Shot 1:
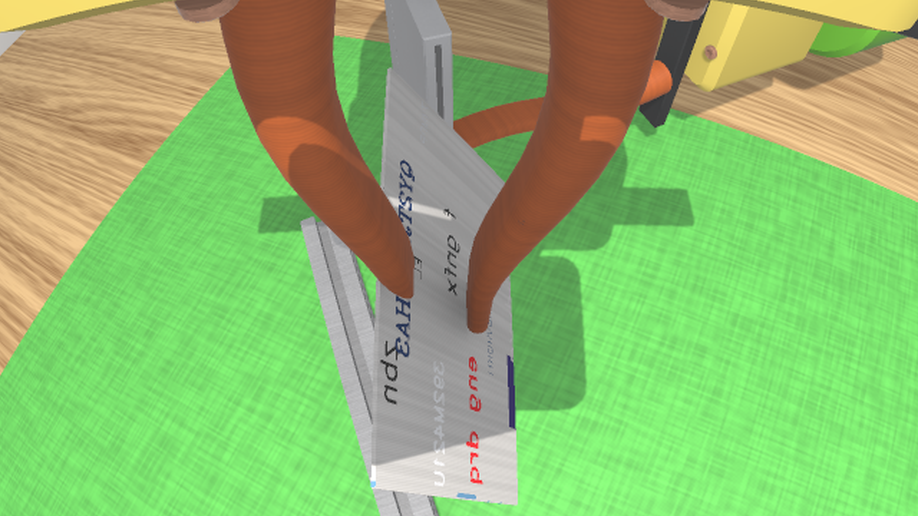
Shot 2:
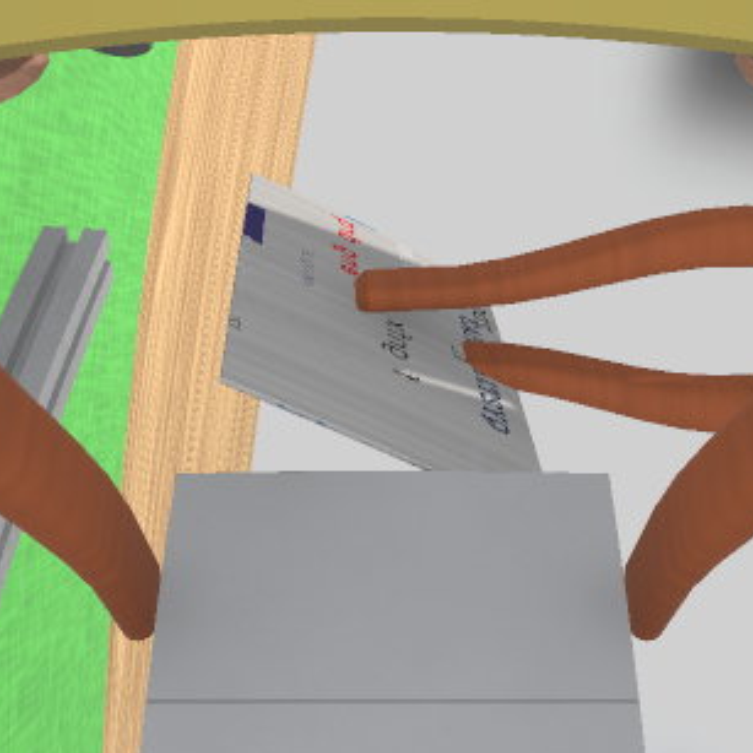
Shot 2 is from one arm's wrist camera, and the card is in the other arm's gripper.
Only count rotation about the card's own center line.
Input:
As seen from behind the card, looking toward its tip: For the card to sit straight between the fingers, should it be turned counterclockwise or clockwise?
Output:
clockwise

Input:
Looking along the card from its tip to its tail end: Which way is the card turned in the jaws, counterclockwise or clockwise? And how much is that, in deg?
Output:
clockwise, 31°
